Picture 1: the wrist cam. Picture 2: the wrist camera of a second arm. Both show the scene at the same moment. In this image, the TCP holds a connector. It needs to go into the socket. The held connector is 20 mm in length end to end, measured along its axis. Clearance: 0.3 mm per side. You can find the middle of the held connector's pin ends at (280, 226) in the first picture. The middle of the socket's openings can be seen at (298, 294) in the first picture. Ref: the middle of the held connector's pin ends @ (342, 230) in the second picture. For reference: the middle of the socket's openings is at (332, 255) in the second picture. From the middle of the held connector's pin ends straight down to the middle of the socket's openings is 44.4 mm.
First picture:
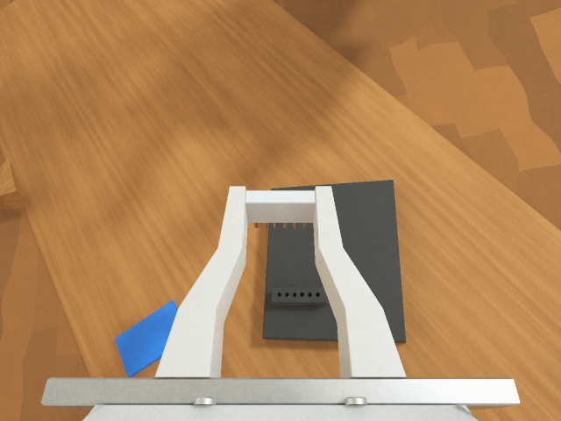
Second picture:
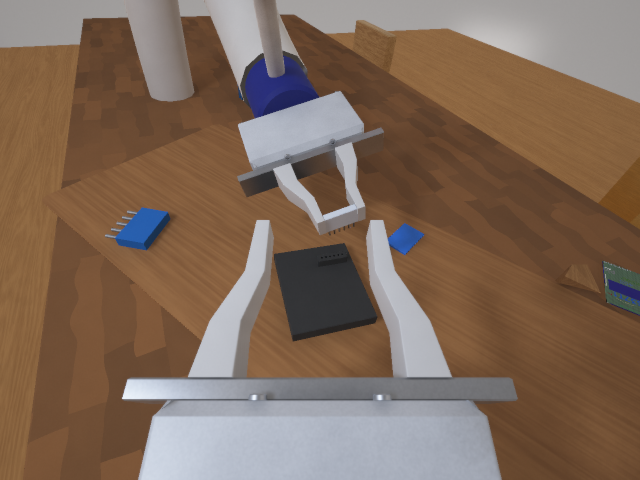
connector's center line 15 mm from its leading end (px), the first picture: (280, 204)
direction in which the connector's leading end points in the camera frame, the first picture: [0.00, 0.50, 0.87]
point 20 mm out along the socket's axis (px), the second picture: (334, 238)
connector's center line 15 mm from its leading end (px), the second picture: (340, 217)
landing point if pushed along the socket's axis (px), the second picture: (335, 271)
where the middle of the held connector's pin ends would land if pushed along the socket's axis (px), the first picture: (304, 259)
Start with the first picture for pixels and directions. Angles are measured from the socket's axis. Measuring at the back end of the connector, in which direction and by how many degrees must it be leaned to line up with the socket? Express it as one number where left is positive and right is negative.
+14.1°
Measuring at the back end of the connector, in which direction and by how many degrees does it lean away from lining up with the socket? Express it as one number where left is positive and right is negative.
-14.1°
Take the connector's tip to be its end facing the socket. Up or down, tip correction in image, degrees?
Up 7.1°
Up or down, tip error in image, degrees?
Down 7.1°
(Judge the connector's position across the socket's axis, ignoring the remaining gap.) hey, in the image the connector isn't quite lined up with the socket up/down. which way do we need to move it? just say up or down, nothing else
down
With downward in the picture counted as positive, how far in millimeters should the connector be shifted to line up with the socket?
+15.9 mm
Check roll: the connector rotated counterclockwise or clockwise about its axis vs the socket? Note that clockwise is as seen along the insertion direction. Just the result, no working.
counterclockwise
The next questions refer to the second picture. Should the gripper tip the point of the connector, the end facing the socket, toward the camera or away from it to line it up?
Toward the camera
